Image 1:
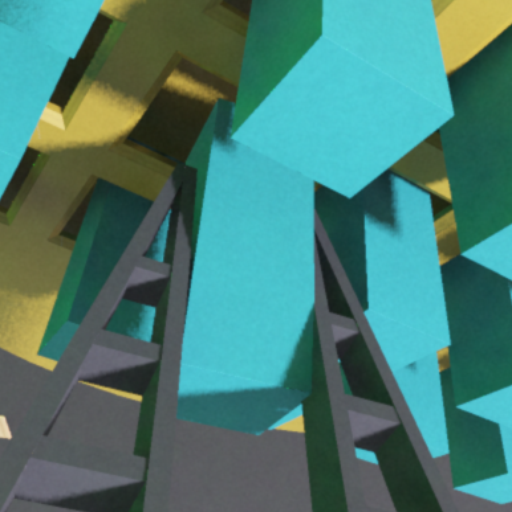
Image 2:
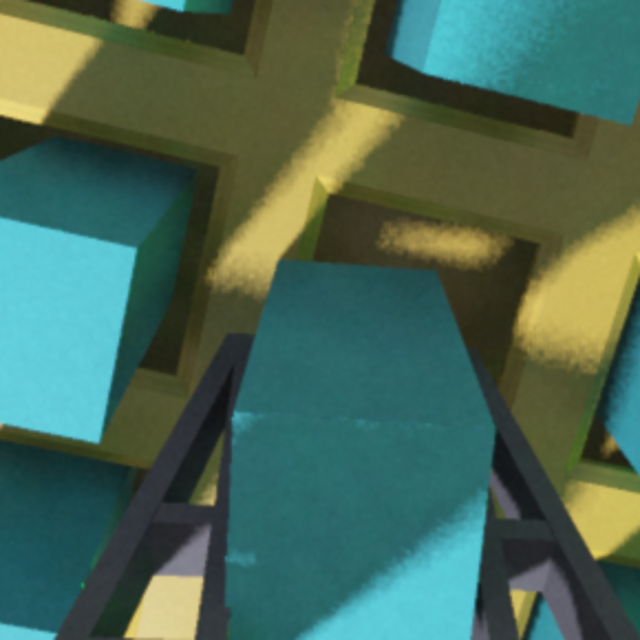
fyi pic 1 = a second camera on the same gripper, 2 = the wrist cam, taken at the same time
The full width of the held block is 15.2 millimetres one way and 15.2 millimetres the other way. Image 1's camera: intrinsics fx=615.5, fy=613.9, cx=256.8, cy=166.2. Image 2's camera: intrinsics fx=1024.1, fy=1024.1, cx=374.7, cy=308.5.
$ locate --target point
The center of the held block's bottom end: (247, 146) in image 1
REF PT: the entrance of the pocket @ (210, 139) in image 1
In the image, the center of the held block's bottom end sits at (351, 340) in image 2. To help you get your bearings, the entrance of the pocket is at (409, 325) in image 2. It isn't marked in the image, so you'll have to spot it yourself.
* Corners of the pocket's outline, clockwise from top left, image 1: (181, 63), (305, 130), (233, 201), (120, 148)
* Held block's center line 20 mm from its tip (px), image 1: (237, 253)
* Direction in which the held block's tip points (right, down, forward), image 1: [0.06, -0.74, 0.67]
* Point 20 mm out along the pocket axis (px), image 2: (432, 398)
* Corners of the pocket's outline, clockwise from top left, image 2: (328, 195), (544, 246), (484, 446), (279, 402)
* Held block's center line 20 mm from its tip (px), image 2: (352, 415)
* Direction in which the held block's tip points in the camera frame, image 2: [-0.03, -0.26, 0.96]
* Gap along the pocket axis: 0.4 mm
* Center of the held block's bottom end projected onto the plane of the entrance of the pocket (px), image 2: (351, 339)
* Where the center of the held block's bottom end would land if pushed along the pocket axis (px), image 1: (247, 144)
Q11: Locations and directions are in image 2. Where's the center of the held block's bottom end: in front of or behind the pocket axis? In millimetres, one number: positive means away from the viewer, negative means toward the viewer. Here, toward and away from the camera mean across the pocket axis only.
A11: 0.1
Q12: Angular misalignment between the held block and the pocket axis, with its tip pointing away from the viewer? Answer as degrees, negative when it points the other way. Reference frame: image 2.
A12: 1
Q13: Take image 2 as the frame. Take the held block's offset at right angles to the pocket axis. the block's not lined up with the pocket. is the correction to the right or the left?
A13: to the right
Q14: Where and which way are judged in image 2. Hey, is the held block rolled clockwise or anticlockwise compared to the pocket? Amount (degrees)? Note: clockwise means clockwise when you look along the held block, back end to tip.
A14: 9° anticlockwise
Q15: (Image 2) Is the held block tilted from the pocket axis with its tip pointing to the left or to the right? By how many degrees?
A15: 2° right
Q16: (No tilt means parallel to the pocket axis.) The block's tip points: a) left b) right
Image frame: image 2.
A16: b
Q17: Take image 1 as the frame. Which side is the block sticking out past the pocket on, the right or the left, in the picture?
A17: right
